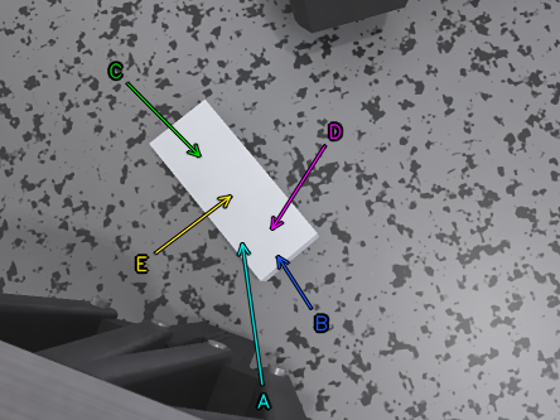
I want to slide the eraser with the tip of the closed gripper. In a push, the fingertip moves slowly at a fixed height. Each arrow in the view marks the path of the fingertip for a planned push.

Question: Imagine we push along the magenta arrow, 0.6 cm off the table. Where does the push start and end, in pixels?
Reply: From (324, 146) to (272, 228)

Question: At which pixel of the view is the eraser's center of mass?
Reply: (235, 191)

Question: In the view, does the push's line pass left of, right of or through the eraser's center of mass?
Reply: Right of it

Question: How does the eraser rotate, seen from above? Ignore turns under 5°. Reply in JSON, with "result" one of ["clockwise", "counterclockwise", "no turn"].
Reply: {"result": "clockwise"}
